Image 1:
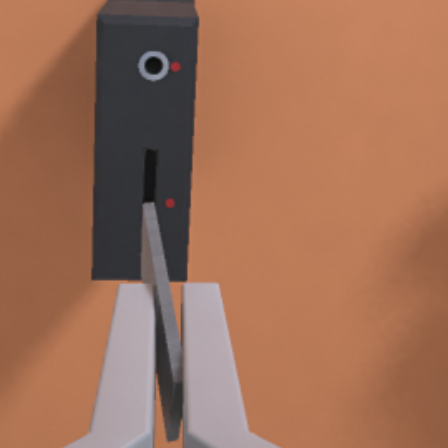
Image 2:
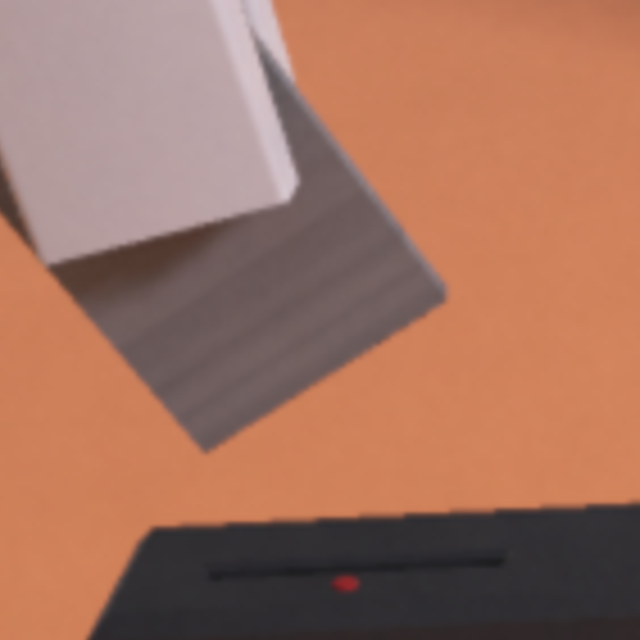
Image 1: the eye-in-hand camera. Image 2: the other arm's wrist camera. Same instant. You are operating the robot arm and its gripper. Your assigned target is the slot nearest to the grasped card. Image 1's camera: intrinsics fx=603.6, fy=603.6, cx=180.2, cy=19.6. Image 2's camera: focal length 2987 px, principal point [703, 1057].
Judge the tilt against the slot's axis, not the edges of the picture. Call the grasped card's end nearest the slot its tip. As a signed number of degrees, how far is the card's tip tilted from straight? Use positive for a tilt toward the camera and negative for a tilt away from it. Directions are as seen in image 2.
-7°
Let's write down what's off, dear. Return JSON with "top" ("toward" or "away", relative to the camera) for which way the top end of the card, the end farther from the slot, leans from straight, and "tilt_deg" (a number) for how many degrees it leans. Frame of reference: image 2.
{"top": "toward", "tilt_deg": 7}
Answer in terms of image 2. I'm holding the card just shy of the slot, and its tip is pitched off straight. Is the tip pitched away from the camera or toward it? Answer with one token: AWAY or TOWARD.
AWAY
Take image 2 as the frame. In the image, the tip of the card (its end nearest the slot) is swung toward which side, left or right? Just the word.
right
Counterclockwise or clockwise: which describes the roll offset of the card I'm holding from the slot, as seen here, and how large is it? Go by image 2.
Counterclockwise, 2°.
